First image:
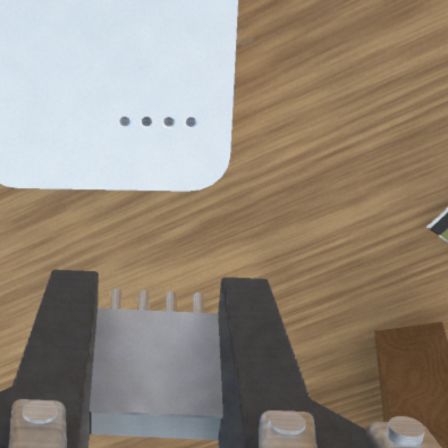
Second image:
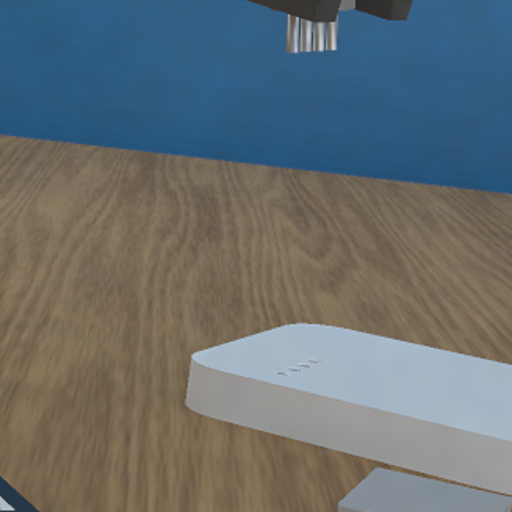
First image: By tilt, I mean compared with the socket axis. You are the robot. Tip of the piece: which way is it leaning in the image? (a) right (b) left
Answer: b

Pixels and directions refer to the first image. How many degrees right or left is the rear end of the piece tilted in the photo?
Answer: 3° right.

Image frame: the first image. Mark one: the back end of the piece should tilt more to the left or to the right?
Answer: left

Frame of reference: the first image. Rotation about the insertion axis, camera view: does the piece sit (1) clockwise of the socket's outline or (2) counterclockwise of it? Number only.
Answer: 1

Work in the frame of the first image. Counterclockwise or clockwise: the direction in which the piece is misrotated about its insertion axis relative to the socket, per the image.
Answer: clockwise

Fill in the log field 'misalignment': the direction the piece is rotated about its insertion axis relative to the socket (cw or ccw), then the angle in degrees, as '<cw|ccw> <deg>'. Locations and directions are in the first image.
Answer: cw 4

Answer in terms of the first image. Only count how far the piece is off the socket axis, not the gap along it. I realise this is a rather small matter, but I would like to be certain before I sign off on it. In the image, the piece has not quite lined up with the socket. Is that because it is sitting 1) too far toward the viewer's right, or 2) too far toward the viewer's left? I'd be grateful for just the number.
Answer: 1

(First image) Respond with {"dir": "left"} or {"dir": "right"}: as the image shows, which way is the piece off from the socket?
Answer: {"dir": "right"}

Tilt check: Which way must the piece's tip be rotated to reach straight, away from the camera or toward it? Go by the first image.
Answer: The tip must be rotated 6° away from the camera.

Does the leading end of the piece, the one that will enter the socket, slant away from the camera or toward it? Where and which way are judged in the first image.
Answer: toward

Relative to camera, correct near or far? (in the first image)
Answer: Near
